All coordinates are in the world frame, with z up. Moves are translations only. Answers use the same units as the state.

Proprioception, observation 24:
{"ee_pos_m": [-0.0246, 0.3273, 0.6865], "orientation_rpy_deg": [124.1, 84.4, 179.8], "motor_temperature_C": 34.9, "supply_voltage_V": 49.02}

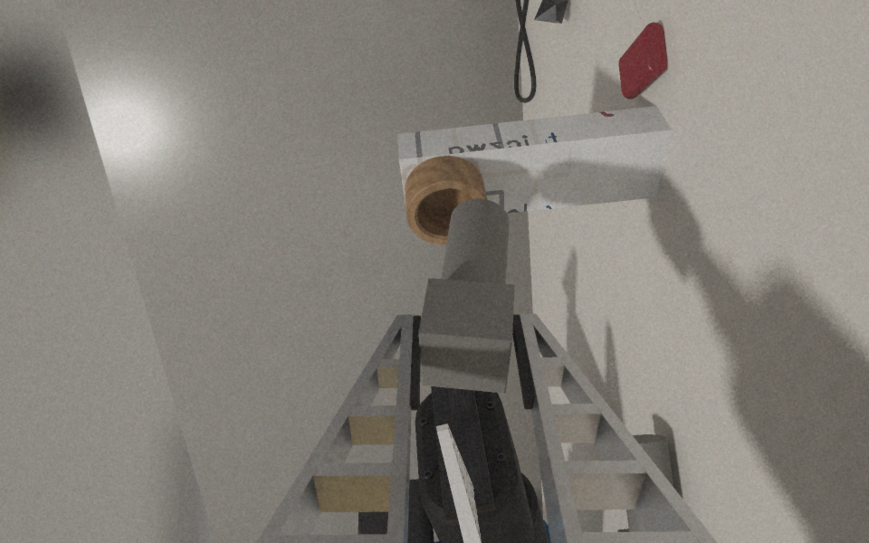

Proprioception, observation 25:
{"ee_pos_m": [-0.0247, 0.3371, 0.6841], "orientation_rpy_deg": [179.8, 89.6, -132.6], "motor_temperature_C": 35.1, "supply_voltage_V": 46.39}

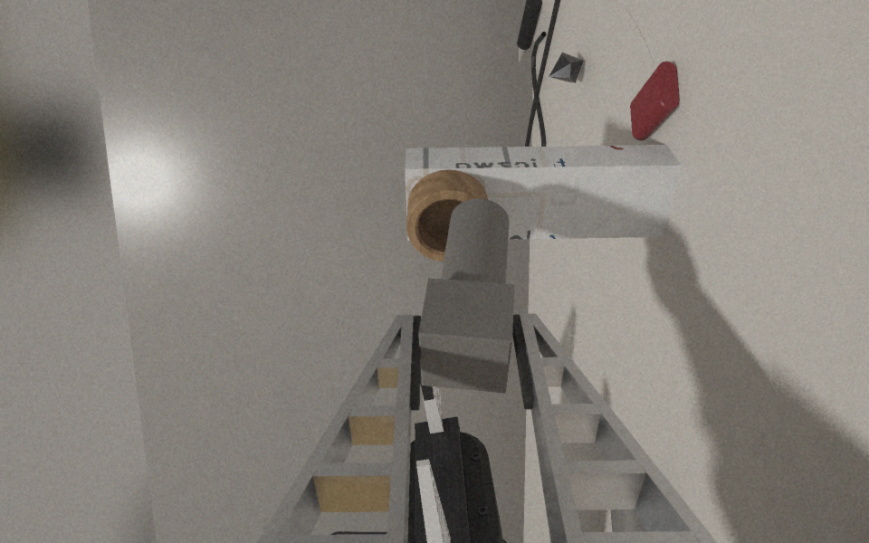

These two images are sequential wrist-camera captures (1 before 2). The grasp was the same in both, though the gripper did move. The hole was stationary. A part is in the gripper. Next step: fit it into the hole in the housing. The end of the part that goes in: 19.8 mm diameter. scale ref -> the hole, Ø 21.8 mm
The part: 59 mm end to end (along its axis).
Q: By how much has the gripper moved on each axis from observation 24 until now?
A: [-0.0001, 0.0098, -0.0024]
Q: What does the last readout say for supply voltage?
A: 46.39 V
